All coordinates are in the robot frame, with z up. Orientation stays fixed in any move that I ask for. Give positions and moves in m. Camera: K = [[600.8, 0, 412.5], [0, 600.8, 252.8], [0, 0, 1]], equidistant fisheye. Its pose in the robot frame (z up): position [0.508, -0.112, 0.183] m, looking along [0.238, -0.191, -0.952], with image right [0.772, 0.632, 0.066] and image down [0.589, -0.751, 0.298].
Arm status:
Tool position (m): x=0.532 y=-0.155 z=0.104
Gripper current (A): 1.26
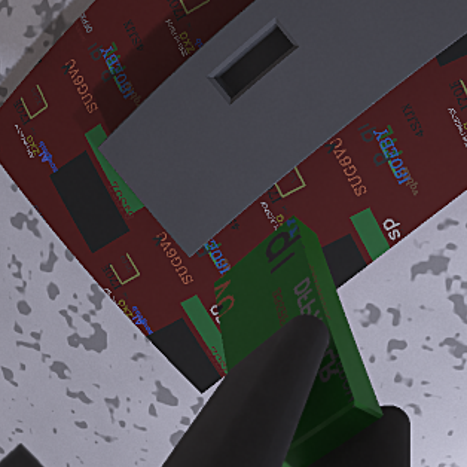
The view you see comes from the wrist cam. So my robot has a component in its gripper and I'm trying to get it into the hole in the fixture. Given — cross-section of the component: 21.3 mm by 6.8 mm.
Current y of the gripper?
-0.155
